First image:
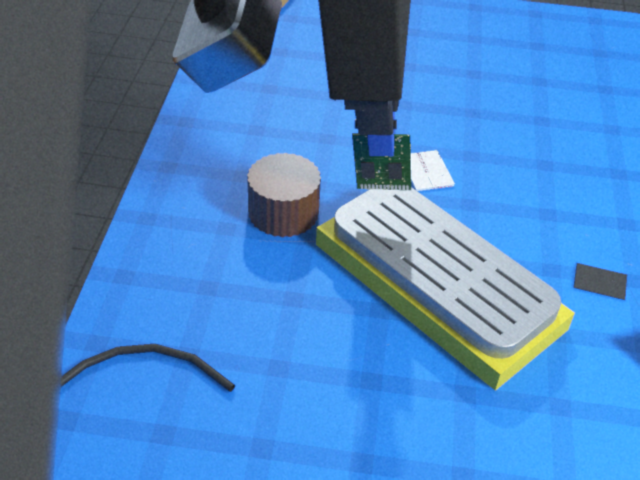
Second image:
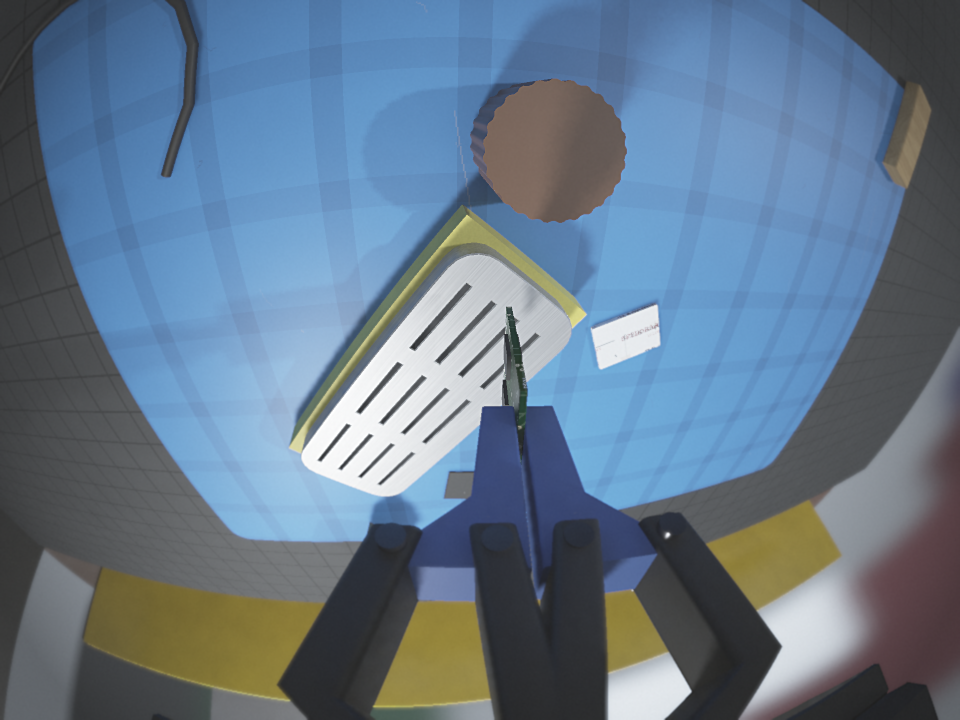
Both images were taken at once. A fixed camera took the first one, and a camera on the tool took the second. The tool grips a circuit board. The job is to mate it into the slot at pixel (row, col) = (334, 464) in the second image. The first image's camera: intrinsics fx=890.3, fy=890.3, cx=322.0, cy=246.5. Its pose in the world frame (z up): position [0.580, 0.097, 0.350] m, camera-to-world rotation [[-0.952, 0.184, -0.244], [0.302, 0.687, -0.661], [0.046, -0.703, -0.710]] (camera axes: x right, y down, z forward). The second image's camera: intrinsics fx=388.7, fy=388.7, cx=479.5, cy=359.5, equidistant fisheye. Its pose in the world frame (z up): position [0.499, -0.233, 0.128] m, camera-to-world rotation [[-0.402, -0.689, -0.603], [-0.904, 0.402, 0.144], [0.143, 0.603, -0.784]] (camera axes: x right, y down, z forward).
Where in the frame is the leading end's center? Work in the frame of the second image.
(507, 351)
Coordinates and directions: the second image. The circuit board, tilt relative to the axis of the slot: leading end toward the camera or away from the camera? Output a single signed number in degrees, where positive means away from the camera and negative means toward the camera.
9
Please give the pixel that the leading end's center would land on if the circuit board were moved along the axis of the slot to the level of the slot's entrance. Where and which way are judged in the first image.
(381, 211)
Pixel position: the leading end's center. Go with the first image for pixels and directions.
(384, 188)
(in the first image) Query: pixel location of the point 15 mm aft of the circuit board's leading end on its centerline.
(383, 169)
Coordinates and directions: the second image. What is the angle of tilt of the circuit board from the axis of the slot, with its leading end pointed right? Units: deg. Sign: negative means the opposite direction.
6
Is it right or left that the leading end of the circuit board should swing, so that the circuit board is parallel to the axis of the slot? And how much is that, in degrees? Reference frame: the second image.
6° left
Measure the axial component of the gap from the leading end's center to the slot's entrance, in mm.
16.0
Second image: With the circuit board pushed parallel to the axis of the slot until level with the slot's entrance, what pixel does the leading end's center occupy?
(497, 322)
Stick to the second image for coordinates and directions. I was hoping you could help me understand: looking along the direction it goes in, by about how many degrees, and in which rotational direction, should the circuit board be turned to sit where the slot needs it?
41° clockwise
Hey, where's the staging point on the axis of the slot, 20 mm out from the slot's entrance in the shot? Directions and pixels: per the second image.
(471, 372)
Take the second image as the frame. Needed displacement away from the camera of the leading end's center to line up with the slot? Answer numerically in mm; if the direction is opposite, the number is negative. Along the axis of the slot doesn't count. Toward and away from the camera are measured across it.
0.9
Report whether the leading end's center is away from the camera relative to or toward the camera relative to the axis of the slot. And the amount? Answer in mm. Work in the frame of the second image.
0.9 mm toward
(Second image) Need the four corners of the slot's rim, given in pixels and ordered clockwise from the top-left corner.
(491, 301), (496, 304), (439, 364), (434, 361)
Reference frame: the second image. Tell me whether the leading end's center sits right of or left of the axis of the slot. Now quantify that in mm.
11.4 mm right
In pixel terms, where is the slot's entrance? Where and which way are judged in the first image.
(386, 225)
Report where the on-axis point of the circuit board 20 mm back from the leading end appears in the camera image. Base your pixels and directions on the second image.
(512, 391)
